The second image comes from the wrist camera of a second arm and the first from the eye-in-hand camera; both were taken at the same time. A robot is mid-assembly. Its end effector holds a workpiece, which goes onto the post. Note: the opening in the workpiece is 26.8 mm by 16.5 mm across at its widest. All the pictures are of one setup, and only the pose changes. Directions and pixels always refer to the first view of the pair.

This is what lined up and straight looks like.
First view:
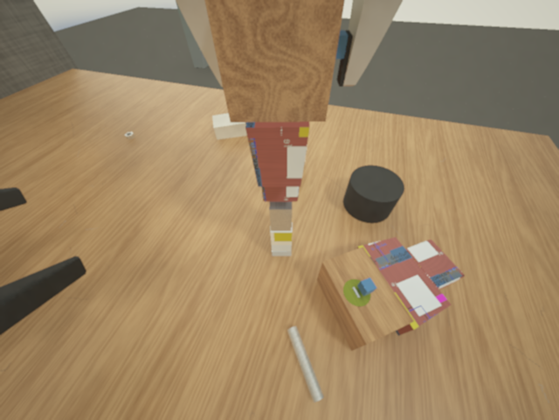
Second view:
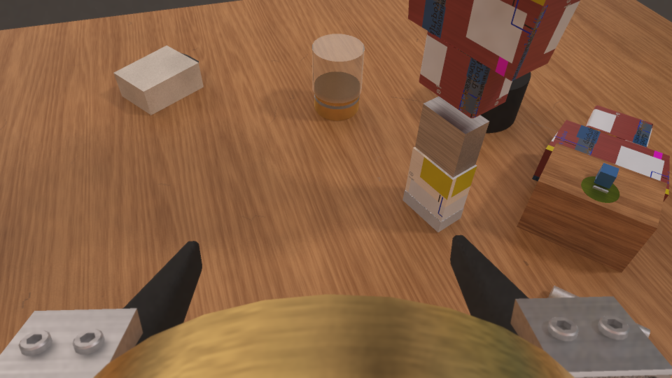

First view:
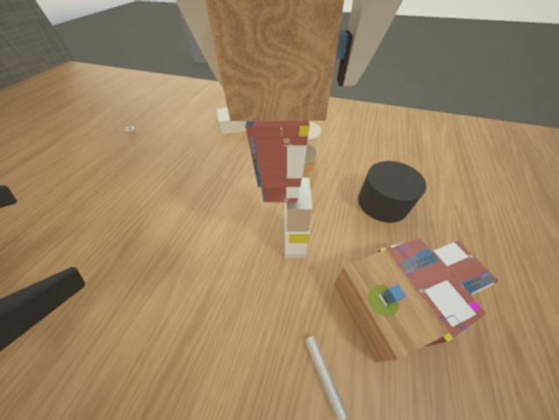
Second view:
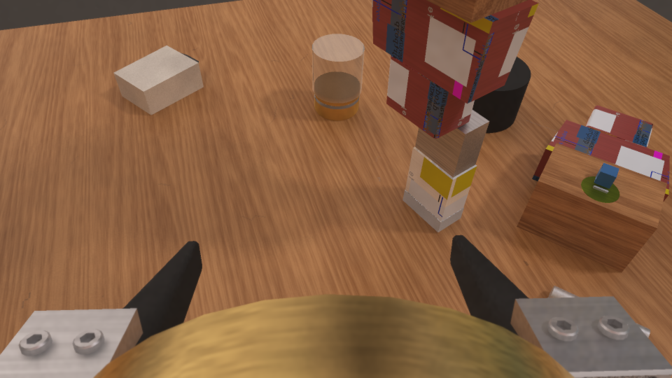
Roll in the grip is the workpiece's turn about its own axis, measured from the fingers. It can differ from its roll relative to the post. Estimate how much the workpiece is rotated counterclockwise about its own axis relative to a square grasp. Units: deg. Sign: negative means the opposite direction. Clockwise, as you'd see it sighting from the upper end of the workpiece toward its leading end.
0
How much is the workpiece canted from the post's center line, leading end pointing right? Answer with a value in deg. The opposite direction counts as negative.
0
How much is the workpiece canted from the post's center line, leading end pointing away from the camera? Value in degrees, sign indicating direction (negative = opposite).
-2
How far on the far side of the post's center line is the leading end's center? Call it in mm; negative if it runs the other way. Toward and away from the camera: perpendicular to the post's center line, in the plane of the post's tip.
6.3
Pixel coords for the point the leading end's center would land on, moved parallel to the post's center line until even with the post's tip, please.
[280, 184]

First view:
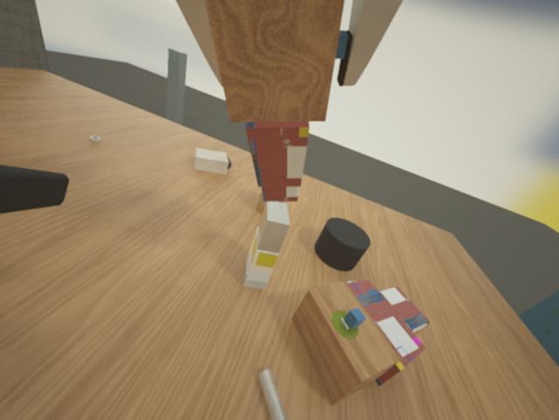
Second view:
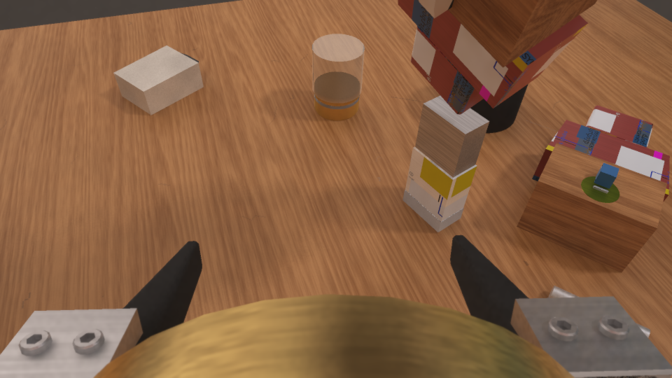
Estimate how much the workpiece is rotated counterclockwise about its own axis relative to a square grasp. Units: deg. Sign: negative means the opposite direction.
0
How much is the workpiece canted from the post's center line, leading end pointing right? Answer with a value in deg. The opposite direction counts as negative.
14
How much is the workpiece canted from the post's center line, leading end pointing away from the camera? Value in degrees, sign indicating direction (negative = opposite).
23
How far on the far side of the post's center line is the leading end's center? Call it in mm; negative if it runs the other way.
1.9
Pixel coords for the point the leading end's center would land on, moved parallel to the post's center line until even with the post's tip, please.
[272, 207]

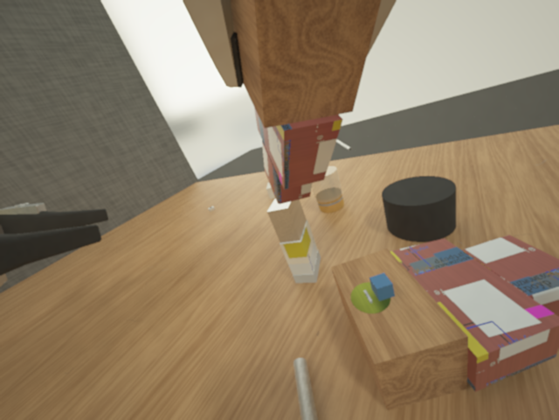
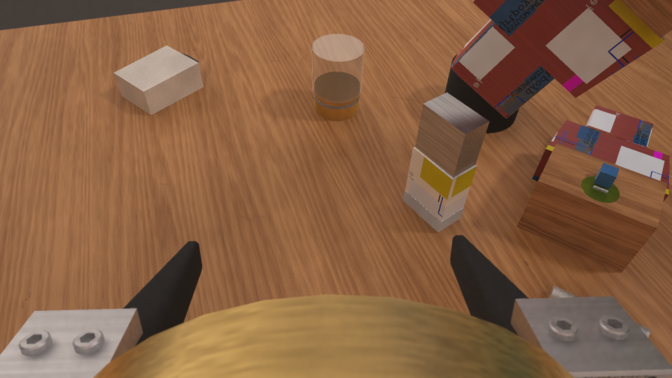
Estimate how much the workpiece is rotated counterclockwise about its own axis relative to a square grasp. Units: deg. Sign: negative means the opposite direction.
18
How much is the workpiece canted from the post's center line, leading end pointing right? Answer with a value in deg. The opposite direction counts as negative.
-14
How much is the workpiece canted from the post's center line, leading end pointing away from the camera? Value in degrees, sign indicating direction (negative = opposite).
29
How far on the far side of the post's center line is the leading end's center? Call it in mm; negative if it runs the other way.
-6.1
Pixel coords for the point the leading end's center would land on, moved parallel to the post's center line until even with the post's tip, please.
[292, 200]

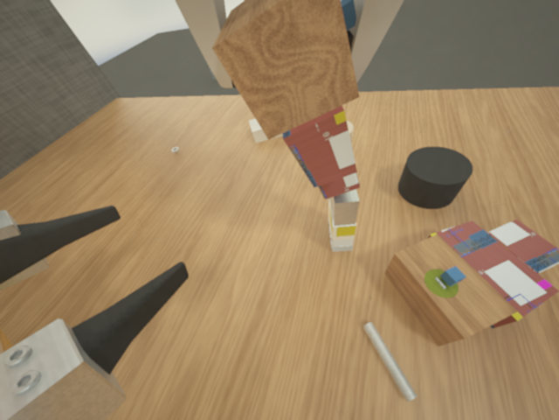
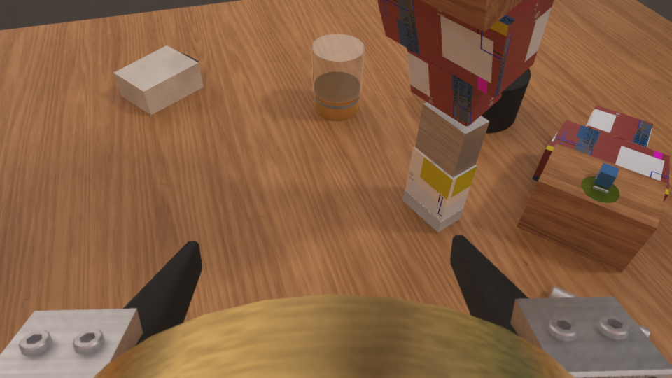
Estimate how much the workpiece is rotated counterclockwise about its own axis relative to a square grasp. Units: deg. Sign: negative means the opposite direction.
4
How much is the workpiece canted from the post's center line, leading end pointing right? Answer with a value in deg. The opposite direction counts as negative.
16
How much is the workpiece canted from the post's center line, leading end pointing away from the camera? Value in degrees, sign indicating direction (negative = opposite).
4
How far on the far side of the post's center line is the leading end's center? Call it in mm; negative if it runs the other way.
-1.7
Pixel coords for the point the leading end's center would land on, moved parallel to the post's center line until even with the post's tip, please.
[335, 189]
